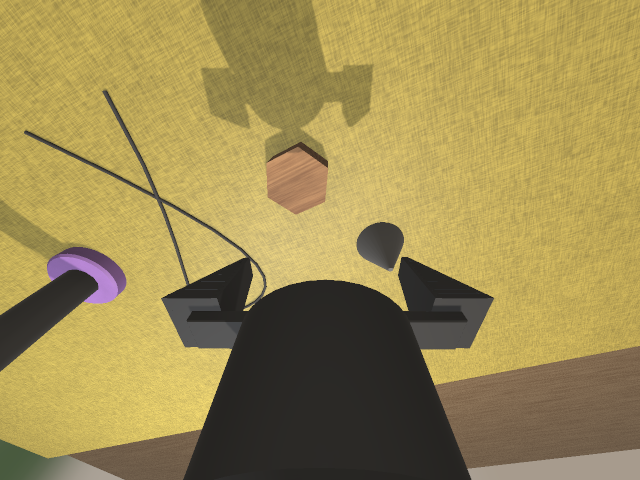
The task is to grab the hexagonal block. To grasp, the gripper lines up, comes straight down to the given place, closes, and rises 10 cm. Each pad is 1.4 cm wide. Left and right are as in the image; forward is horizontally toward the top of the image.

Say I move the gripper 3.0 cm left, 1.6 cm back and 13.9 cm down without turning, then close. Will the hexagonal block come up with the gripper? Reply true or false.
false
